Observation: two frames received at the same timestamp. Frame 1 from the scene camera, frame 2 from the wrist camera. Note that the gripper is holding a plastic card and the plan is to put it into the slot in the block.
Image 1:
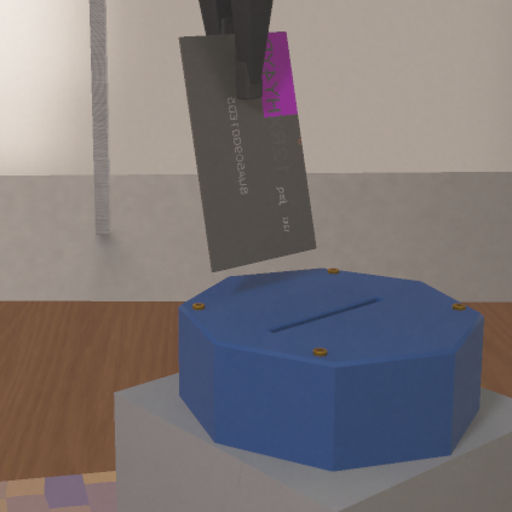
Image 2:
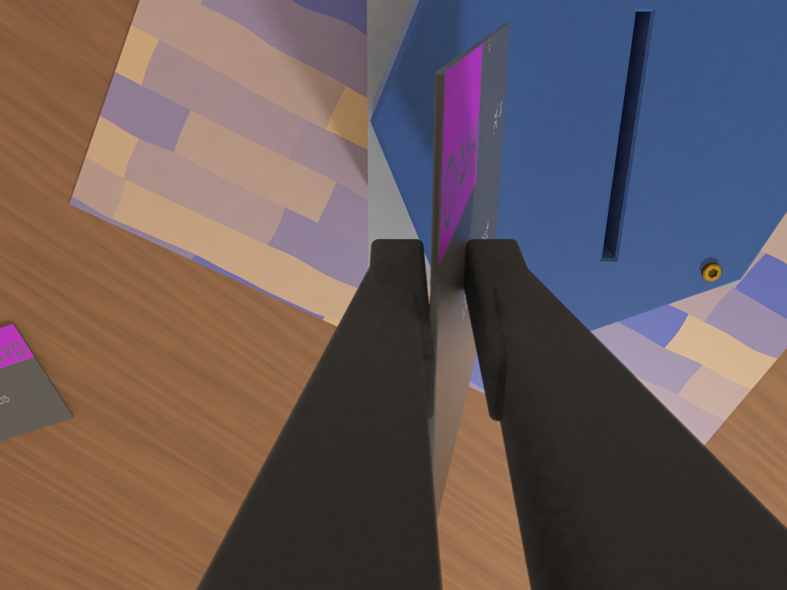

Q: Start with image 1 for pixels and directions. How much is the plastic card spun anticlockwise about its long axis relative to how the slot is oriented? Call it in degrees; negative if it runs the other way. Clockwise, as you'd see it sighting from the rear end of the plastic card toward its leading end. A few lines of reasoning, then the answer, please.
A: Across its leading end, its midline runs from [215, 272] to [313, 249]
Matched to the slot, that would run from [214, 272] to [313, 249]
So it's rolled about 0°
Answer: 0
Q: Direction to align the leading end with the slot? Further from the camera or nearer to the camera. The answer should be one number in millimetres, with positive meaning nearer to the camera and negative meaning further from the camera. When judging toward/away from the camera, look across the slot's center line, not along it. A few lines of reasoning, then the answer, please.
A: Image 1: leading end at [266, 260], slot at [327, 313]
Image 2: leading end at [499, 159], slot at [625, 144]
Let g be the gap along the axis, d the offset away from image 1's camera, and s the offset to the right in image 1
s ≈ -22.3 mm
In image 1 it looks 19.1 mm out along the axis: 0.95 g + 0.32 d + 0.01 s = 19.1
In image 2 it looks -18.7 mm out along the axis: 0.37 g - 0.91 d + 0.2 s = -18.7
Solving: g = 13.3 mm, d = 21.0 mm
Answer: 21.0
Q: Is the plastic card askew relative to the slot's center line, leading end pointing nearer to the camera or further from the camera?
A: Nearer
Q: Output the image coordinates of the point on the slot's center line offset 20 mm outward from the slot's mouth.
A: [328, 259]
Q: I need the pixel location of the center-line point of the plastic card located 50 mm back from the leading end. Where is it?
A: [247, 128]
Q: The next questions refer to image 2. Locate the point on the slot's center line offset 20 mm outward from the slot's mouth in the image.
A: [654, 165]
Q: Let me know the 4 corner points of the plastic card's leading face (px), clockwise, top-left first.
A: [505, 30], [509, 30], [494, 271], [490, 271]
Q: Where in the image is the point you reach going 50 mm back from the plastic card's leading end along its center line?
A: [472, 234]
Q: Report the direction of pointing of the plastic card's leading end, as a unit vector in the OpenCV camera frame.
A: [0.21, -0.39, 0.89]
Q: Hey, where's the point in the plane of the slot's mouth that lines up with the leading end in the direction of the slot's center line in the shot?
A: [491, 145]
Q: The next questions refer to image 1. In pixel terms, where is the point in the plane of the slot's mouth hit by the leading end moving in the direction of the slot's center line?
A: [266, 294]
